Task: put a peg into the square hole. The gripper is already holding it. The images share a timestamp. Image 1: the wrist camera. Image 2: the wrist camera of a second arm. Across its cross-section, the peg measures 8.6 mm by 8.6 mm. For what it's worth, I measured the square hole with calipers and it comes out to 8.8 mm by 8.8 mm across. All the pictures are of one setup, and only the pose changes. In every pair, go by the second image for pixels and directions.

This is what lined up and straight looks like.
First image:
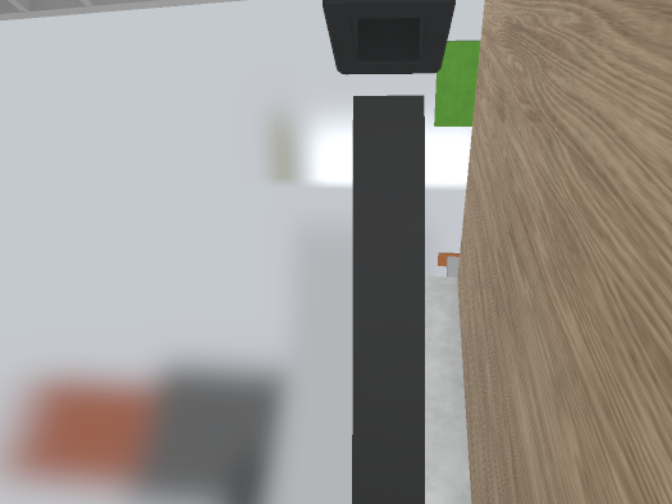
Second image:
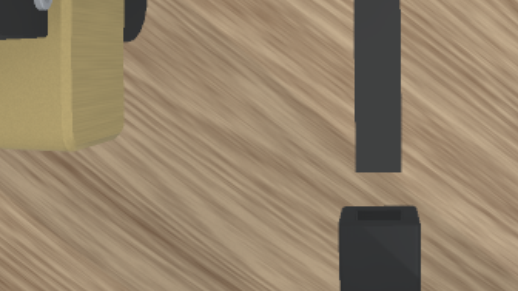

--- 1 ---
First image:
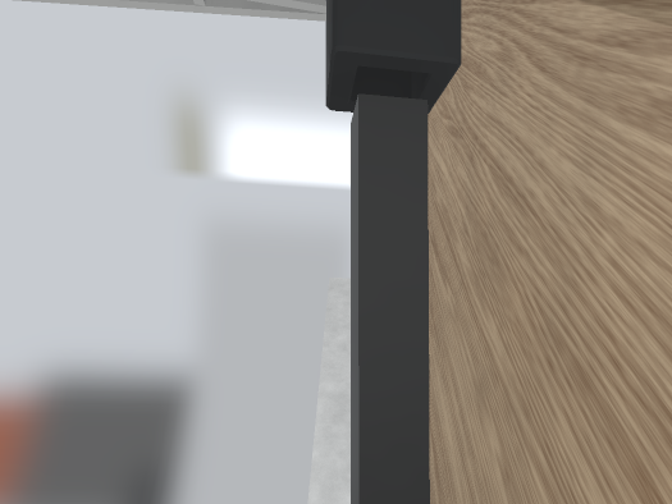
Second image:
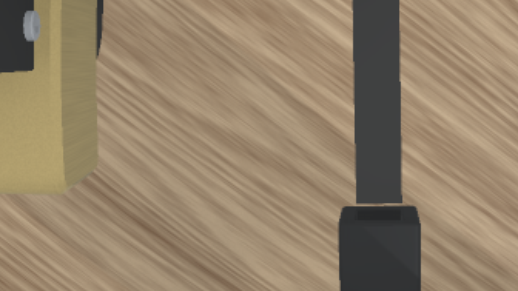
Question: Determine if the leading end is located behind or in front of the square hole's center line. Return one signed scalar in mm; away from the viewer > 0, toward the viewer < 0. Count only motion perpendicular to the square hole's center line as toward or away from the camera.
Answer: 0

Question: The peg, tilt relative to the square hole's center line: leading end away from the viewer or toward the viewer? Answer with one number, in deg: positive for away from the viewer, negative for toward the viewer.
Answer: -0.1
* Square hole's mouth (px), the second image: [379, 214]

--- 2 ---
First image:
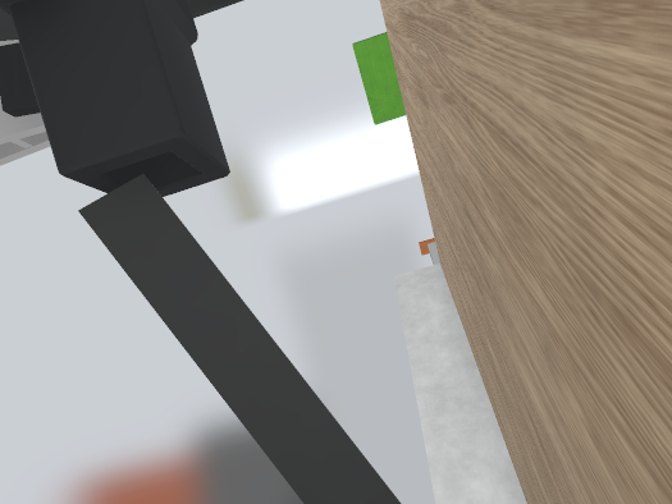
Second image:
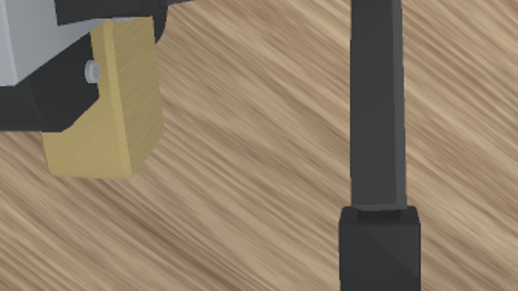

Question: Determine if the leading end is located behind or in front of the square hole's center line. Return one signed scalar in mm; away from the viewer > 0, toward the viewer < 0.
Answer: -5

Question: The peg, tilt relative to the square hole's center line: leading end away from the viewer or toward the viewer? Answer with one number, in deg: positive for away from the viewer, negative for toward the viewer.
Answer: -20.7
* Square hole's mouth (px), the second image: [379, 214]

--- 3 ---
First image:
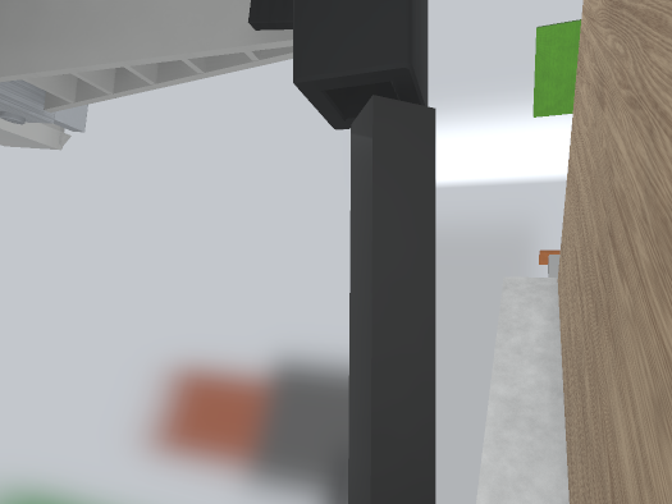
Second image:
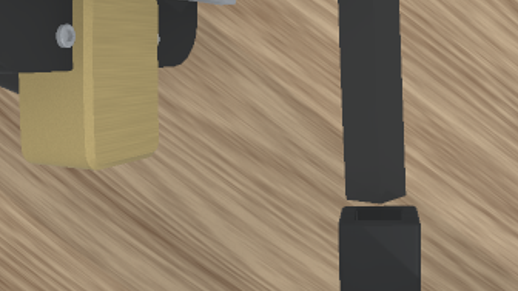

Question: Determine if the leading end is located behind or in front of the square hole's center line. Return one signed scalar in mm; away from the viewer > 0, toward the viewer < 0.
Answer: 4

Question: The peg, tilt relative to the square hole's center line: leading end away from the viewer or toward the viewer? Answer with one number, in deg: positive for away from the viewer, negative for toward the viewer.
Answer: -0.2
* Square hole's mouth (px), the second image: [379, 214]

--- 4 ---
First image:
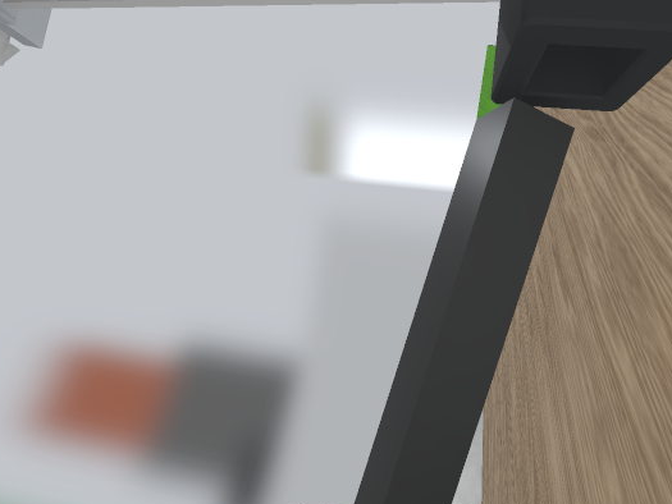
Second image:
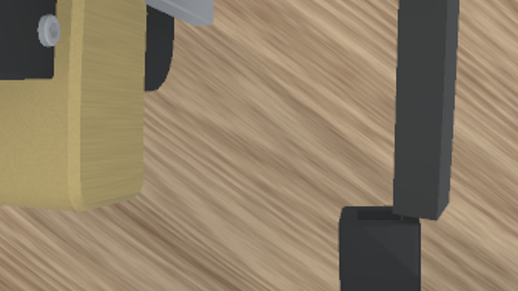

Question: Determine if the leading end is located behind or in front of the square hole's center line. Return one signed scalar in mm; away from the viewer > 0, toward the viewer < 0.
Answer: -3

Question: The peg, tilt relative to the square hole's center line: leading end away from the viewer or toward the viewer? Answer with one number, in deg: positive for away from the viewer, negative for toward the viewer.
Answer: 11.9
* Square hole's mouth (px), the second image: [379, 214]
